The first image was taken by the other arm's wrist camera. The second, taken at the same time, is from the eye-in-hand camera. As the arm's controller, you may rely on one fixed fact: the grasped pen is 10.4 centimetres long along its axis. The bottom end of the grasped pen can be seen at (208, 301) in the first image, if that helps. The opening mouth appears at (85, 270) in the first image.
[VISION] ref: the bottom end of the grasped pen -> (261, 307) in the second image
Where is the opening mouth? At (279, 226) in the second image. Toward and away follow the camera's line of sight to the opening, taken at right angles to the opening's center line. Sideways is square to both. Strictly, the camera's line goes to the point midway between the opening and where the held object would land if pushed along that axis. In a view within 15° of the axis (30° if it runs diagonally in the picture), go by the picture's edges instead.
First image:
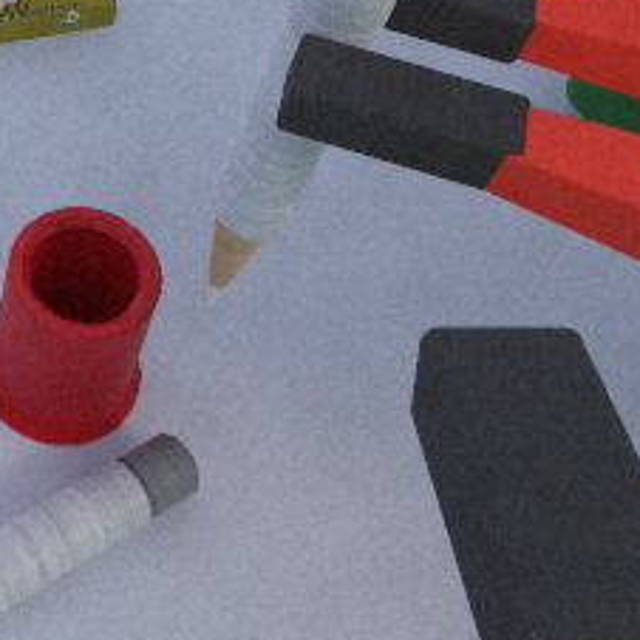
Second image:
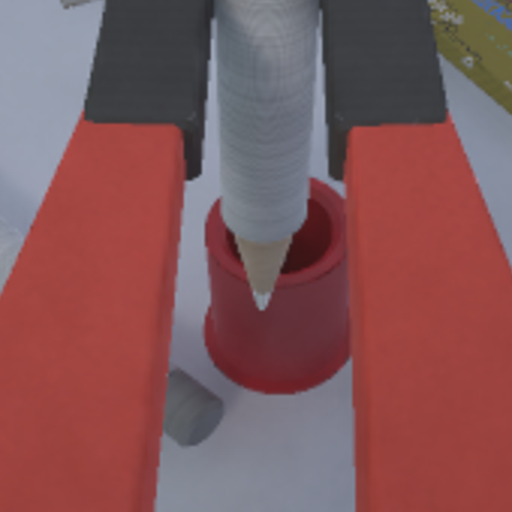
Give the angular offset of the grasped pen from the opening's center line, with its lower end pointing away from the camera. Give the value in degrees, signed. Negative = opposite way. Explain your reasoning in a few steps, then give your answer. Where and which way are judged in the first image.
If it were straight, the grasped pen would be seen about 33° from end-on
It's seen about 35° from end-on
Its tail end leans 35 - 33 = 2° farther from the camera, so its lower end points closer to the camera
Answer: -2
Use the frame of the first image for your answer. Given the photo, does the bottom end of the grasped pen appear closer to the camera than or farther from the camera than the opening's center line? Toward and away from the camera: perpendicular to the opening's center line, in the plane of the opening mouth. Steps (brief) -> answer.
The first image: lower end at (208, 301), opening at (85, 270)
The second image: lower end at (261, 307), opening at (279, 226)
Let g be the gap along the axis, d the offset away from the first image's camera, and s the offset to the right in the first image
s ≈ 18.7 mm
In the first image it looks 0.4 mm out along the axis: 0.54 g + 0.84 d - 0.06 s = 0.4
In the second image it looks -2.6 mm across the axis (right is positive): 1.0 d - 0.07 s = -2.6
Solving: g = 4.8 mm, d = -1.3 mm
Answer: closer
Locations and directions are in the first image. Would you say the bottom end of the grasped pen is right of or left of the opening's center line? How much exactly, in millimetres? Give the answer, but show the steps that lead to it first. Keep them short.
Lower end at (208, 301), opening at (85, 270)
Gap along the axis ≈ 5.0 mm
Pushed straight in, it lands at (201, 318)
Its miss has a component of 125.2 px right
Scale that way ≈ 6.69 px/mm
Offset = 125.2 / 6.69 = 18.7 mm
Answer: 18.7 mm right
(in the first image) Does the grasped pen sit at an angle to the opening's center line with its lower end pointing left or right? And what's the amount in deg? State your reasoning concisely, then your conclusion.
Lower end at (208, 301)
50 mm back along its center line: (303, 88)
If it were straight, that would be at (292, 94)
The difference has a component of 9.7 px right
At about 8.4 px/mm, that's 9.7 / 8.4 = 1.2 mm
Its tail end leans asin(1.2 / 50) = 1° that way, so its lower end points left
Answer: 1° left
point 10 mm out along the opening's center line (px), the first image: (95, 234)
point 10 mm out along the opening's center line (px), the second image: (278, 187)
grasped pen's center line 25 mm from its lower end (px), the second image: (264, 205)
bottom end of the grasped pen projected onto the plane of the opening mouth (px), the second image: (262, 324)
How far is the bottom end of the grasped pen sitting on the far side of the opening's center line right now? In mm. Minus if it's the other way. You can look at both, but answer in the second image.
-18.5
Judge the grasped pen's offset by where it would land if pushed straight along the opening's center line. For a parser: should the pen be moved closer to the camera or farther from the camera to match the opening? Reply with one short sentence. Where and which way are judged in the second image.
It should be moved farther from the camera.
